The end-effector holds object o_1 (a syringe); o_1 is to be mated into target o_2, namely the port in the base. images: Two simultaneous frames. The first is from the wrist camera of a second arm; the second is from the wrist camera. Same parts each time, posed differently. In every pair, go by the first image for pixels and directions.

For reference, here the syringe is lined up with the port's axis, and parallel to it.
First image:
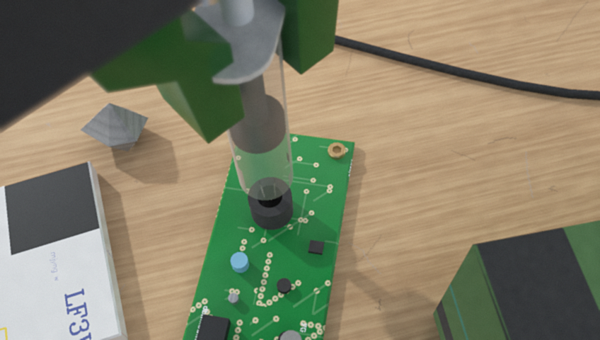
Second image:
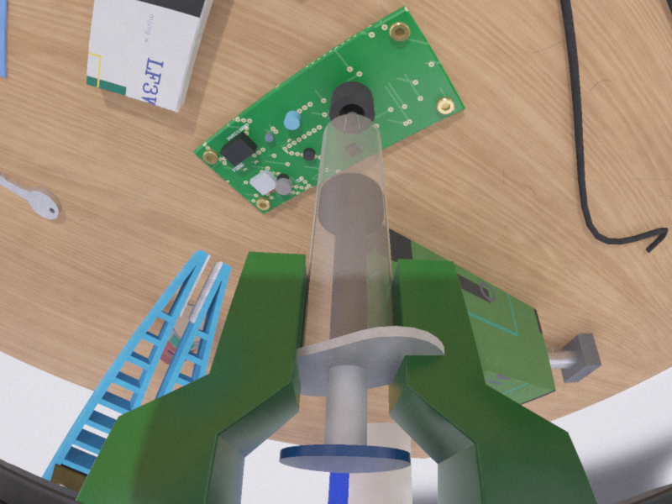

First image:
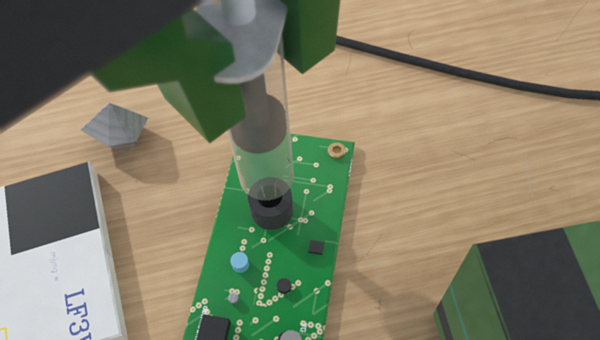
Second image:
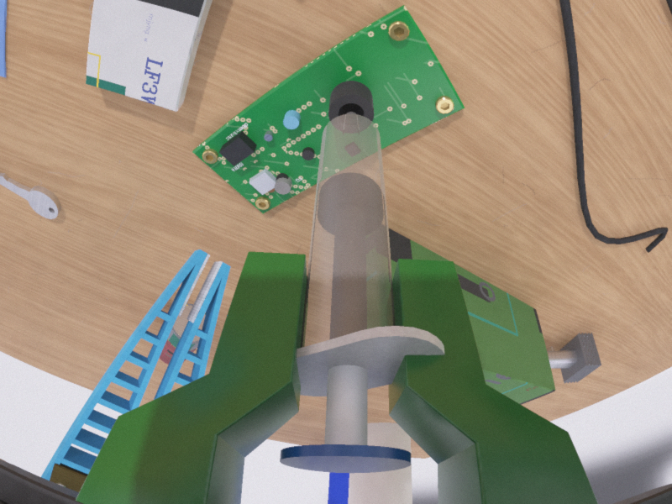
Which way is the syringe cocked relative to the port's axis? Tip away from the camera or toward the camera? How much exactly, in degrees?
toward, 0.1 degrees
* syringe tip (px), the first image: (269, 194)
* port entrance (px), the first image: (269, 196)
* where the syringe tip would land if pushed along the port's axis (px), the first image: (270, 196)
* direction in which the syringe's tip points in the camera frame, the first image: [0.03, 0.49, 0.87]
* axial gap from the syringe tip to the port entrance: 1.3 mm

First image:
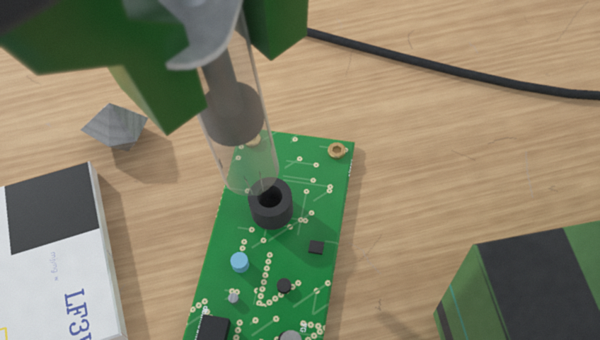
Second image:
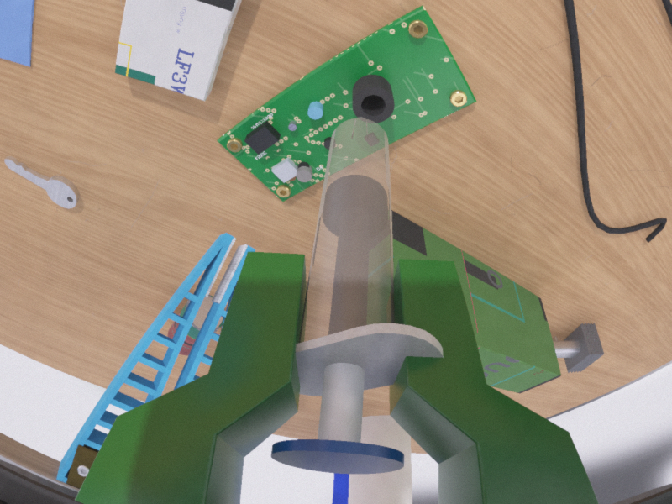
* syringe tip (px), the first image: (256, 189)
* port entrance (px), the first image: (269, 196)
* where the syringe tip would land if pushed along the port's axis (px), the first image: (260, 205)
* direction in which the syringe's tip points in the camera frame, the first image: [0.08, 0.48, 0.87]
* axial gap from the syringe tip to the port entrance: 10.6 mm

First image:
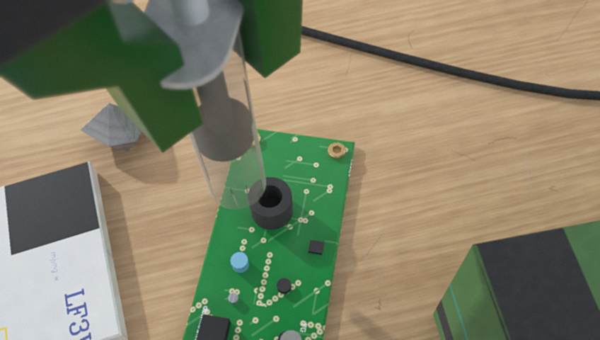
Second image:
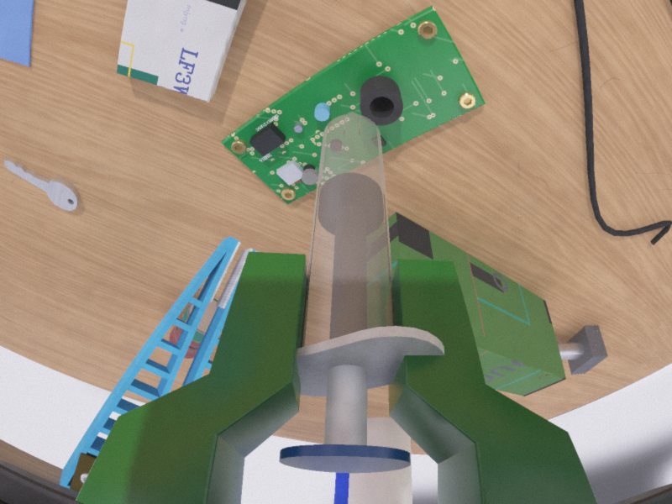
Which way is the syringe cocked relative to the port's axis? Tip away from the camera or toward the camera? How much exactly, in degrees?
0.0 degrees
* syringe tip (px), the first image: (242, 202)
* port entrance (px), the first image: (269, 196)
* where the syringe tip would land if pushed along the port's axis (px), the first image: (245, 214)
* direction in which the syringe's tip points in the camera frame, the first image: [0.03, 0.49, 0.87]
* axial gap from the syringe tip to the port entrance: 8.1 mm
